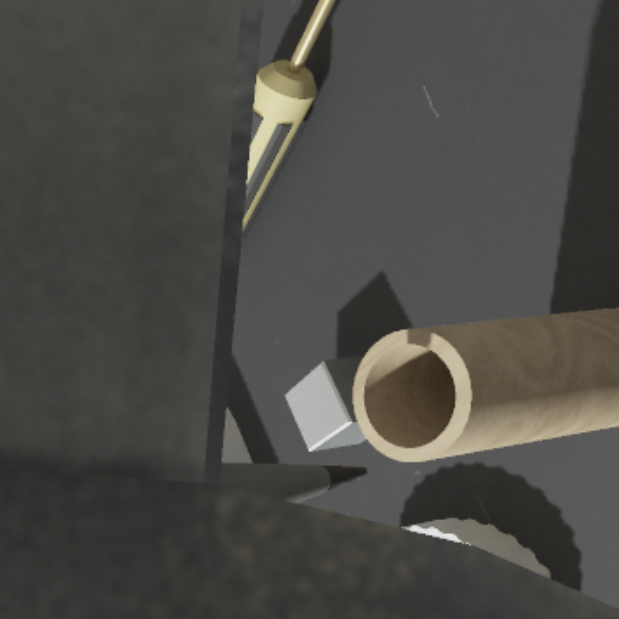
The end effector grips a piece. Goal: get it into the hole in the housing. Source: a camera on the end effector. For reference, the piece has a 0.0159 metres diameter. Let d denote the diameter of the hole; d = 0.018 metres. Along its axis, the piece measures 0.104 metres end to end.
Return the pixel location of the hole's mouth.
(406, 397)

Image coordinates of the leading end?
(363, 471)

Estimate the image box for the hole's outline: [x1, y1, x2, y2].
[364, 344, 455, 448]

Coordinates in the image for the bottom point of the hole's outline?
(414, 447)

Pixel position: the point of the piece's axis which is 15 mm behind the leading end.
(291, 483)

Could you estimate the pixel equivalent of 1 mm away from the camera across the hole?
5.1

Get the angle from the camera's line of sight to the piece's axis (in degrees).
45.7°

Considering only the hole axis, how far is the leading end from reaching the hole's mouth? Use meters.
0.0095 m

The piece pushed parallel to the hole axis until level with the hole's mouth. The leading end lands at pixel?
(406, 463)

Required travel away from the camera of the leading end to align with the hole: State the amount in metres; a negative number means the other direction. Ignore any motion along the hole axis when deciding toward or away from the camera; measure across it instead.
-0.0022

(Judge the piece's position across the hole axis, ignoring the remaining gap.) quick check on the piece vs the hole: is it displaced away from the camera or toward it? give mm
away from the camera, 2.2 mm

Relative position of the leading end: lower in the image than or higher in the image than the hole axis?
Lower
